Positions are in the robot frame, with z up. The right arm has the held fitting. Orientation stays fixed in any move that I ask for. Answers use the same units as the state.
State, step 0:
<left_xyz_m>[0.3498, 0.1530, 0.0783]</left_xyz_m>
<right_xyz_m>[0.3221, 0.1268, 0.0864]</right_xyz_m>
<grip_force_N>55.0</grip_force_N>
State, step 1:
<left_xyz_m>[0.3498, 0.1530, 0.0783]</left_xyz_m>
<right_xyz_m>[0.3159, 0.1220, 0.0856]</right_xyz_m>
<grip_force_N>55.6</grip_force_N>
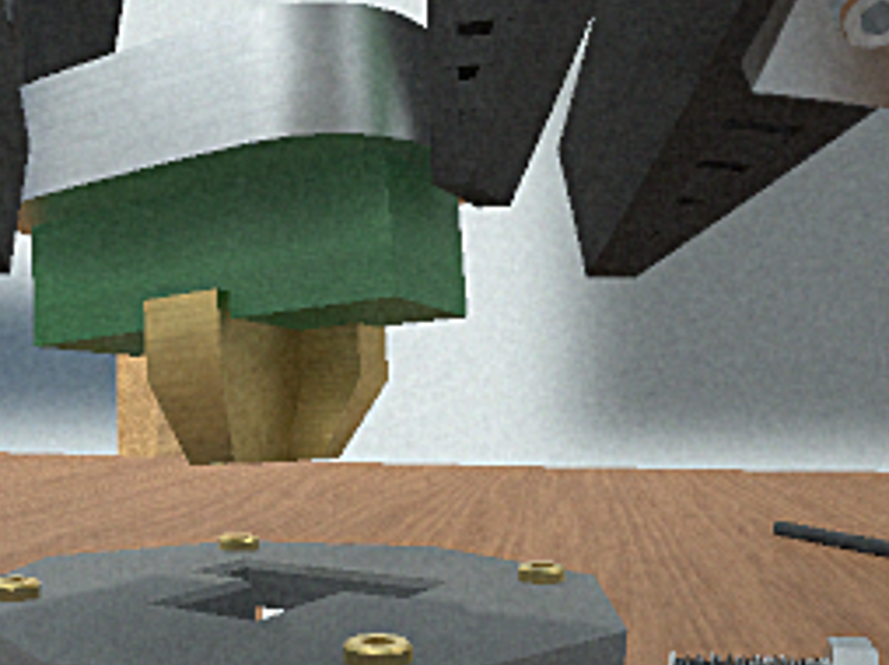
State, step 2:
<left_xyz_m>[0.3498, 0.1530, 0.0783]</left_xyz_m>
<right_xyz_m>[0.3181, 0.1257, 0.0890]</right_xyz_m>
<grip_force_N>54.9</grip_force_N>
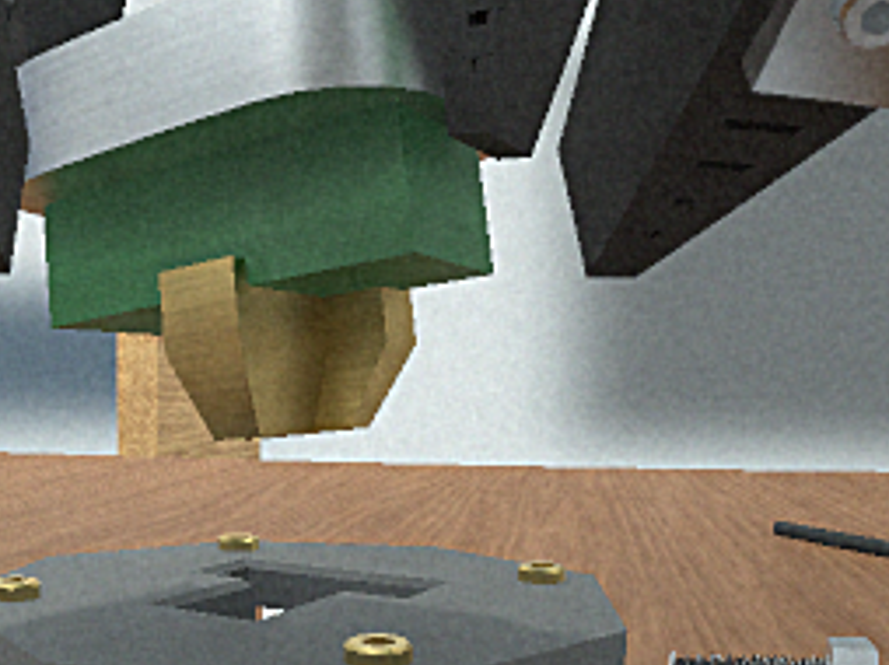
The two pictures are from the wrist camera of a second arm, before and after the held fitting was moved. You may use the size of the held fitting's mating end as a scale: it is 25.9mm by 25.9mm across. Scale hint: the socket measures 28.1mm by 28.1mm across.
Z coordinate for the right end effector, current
0.0890 m
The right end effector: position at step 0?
[0.3221, 0.1268, 0.0864]
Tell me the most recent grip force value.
54.9 N
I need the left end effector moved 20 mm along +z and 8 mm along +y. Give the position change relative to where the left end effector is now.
[0.0000, 0.0080, 0.0200]
